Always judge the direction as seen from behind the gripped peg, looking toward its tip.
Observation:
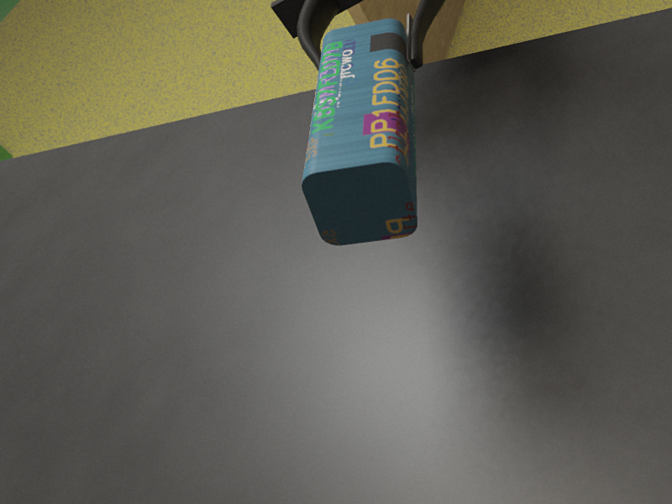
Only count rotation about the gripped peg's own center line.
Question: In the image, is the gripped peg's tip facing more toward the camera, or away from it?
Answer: toward

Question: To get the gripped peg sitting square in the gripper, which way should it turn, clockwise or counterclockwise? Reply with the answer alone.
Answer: clockwise

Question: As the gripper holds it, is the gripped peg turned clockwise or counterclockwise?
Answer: counterclockwise
